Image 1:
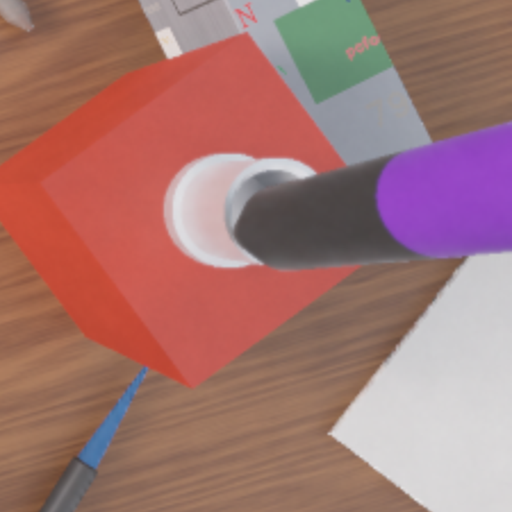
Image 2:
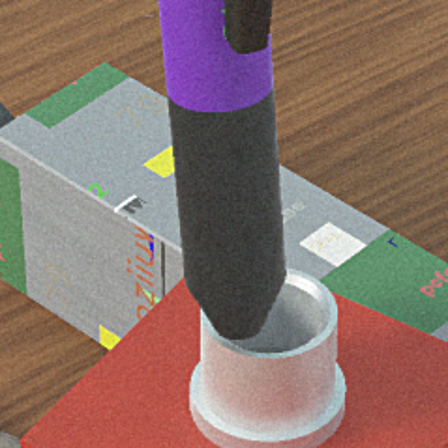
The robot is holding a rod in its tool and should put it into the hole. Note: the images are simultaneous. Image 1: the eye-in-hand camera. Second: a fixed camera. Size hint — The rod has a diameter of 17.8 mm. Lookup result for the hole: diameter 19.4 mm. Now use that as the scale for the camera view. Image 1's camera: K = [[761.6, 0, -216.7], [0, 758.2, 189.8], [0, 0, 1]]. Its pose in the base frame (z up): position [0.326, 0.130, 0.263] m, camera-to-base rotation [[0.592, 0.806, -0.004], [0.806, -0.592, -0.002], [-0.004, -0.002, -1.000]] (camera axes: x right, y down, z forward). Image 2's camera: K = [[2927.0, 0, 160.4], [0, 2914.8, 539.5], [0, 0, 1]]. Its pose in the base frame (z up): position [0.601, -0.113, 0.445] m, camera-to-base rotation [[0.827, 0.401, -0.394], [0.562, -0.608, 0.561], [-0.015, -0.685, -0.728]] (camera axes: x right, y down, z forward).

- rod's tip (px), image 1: (252, 233)
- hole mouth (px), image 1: (278, 212)
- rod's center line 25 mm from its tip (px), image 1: (330, 219)
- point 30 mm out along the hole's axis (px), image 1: (383, 216)
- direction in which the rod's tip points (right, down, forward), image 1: [0.02, 0.16, 0.99]
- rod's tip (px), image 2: (239, 326)
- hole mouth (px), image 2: (269, 311)
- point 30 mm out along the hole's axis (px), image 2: (271, 182)
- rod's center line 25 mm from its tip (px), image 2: (229, 206)
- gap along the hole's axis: 2.7 mm
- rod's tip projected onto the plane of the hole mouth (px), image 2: (239, 337)
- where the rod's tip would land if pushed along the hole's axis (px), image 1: (245, 232)

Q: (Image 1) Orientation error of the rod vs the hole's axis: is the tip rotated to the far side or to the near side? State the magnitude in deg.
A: far side, 2°

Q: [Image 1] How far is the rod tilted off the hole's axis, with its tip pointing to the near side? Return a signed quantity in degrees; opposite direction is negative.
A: -2

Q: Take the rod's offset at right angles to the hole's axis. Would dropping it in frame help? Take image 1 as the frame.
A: No

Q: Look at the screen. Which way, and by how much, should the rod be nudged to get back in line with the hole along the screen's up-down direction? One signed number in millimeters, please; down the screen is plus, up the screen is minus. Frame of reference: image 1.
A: -5.0 mm

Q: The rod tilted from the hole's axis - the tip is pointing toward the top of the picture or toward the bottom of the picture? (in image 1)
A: down

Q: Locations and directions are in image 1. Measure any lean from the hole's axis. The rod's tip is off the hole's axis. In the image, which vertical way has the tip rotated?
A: Down

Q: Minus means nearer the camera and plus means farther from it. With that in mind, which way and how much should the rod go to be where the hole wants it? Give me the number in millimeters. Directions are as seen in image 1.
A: +7.0 mm

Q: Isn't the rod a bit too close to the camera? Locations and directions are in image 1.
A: Yes
